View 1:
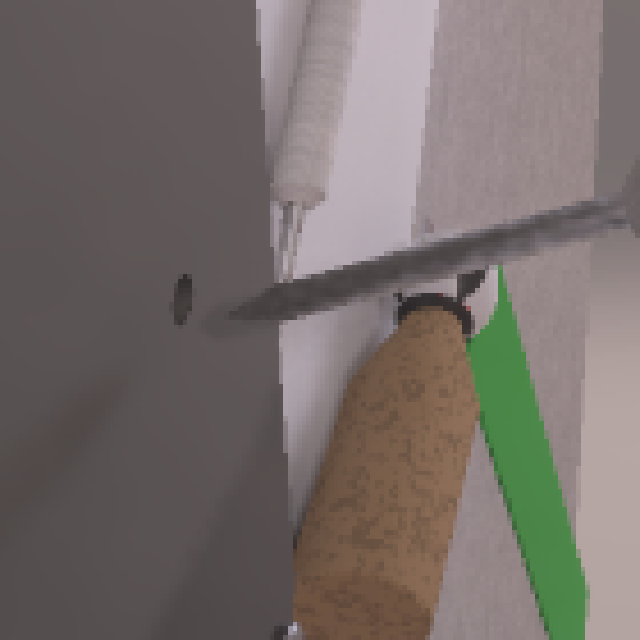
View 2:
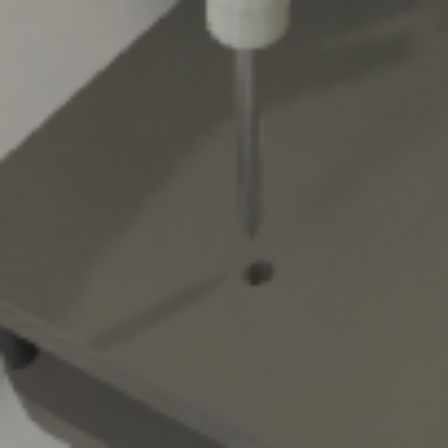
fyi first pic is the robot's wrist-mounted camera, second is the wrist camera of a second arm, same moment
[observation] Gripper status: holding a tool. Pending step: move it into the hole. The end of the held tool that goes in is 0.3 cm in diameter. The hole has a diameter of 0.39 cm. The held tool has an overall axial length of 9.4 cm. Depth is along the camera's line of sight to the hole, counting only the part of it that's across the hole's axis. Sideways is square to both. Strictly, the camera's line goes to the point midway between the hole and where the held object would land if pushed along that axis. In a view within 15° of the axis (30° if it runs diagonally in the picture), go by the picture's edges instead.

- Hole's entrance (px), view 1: [182, 300]
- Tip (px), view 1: [227, 317]
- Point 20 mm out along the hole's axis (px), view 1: [426, 294]
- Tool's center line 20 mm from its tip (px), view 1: [458, 255]
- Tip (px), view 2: [251, 240]
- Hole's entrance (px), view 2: [258, 272]
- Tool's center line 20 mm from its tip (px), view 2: [249, 127]
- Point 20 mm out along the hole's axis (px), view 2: [216, 151]
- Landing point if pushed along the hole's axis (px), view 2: [259, 263]
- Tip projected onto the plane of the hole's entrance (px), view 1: [177, 318]
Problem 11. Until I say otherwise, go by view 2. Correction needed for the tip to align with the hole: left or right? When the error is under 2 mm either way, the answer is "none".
none
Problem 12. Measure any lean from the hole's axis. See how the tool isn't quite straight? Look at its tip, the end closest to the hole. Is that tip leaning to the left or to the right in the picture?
Left
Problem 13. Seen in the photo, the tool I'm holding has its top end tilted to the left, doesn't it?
No
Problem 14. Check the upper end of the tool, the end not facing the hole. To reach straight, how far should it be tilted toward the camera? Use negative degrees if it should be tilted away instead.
-11°
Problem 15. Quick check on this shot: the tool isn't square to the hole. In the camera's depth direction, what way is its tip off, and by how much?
Away from the camera, 11°
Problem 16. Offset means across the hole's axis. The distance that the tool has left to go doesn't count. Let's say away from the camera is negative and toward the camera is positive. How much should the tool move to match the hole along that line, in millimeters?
+1.5 mm
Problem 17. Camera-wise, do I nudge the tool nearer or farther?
nearer
